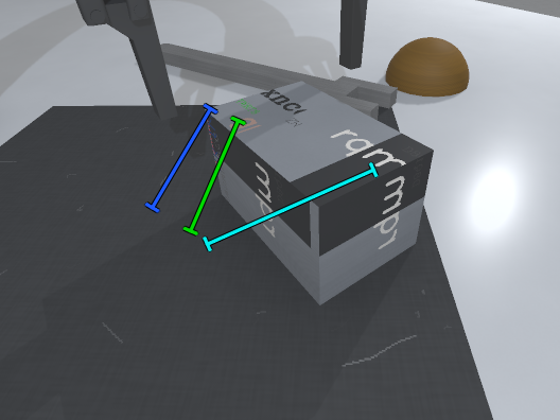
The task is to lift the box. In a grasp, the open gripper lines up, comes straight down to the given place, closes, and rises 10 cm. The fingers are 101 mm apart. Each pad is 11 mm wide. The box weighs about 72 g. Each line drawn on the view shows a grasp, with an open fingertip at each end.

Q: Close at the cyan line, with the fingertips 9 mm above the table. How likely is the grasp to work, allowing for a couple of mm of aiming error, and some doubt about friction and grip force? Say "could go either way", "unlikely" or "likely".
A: likely
